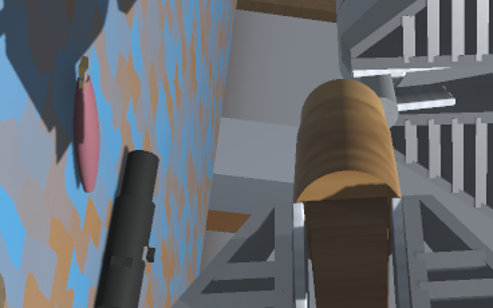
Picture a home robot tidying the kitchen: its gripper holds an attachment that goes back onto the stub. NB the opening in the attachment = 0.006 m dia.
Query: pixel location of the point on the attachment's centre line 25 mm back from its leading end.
[346, 180]
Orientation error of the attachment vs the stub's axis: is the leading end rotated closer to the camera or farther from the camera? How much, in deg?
0 degrees
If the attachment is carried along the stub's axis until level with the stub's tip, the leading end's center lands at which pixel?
[342, 118]
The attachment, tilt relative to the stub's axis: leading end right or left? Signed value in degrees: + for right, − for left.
0
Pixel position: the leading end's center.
[342, 118]
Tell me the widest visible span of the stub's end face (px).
34
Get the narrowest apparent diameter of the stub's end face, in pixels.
32
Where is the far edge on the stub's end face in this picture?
[382, 129]
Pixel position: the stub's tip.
[381, 113]
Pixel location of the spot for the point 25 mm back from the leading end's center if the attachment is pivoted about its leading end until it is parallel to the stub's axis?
[346, 180]
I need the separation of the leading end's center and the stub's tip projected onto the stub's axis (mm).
0.2
